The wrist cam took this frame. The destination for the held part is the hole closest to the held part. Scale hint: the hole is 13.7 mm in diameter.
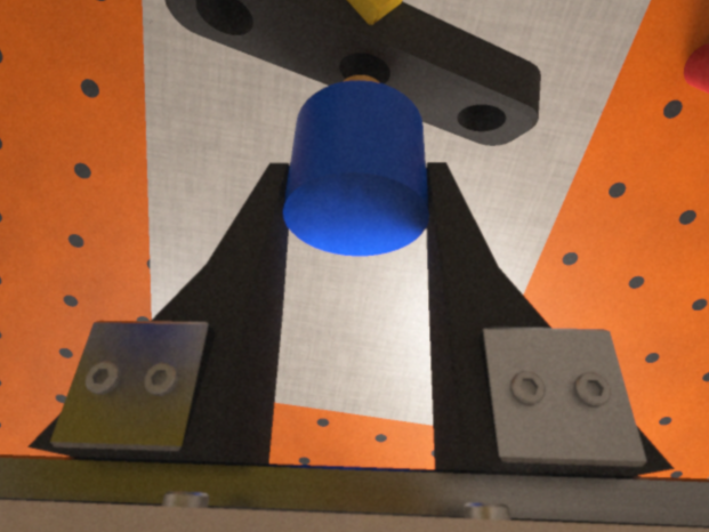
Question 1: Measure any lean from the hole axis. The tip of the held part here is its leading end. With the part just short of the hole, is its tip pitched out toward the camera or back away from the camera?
Back away from the camera

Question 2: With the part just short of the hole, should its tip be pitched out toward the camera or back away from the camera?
Out toward the camera

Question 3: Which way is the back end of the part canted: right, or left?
It's canted right.

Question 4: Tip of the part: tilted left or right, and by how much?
Left by 6°

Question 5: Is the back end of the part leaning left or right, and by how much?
Right, 6°
